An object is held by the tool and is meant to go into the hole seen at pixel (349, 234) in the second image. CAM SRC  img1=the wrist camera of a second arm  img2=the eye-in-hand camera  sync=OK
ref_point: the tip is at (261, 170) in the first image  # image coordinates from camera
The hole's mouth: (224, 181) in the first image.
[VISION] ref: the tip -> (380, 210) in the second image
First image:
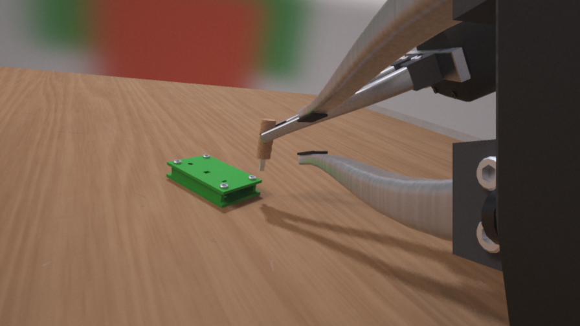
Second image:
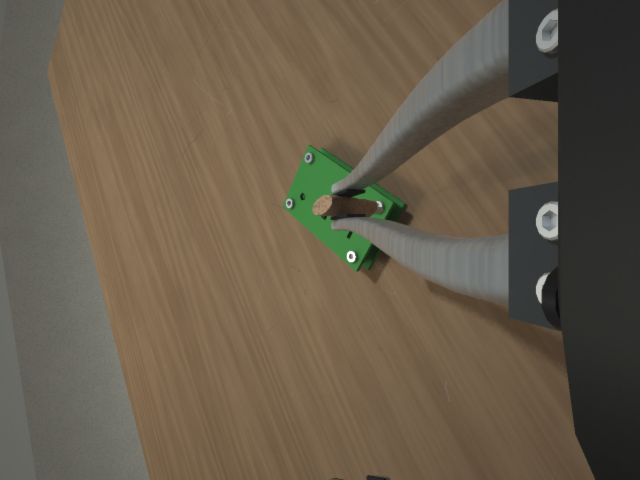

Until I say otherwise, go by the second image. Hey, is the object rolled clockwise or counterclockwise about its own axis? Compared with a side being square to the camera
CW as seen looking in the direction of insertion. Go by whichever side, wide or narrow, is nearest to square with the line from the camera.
Counterclockwise

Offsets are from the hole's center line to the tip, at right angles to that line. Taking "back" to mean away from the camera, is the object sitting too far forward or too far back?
too far forward

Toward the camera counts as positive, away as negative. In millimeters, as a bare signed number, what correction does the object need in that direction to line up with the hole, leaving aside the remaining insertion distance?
-24

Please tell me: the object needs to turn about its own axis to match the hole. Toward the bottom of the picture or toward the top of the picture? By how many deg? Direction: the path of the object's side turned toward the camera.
Hard to tell from this view: probably between 43 deg up and 3 deg up. A closer look or another angle would help.

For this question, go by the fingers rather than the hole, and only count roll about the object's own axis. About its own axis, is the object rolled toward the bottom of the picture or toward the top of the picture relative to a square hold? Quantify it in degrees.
Can't tell exactly from this view: probably between 36 deg up and 4 deg down. A closer look or another angle would help.

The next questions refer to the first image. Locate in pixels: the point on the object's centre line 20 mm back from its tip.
(265, 144)

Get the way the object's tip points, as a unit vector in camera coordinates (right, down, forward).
[-0.16, 0.94, 0.31]

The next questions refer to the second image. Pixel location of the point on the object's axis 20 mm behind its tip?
(352, 208)

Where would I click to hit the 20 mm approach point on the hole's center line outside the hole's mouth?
(323, 235)

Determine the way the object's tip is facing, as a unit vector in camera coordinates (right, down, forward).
[0.67, 0.00, 0.74]

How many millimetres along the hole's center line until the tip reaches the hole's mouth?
9 mm

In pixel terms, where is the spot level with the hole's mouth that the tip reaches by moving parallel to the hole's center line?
(391, 211)

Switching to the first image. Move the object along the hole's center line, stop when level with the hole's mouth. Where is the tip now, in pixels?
(259, 181)
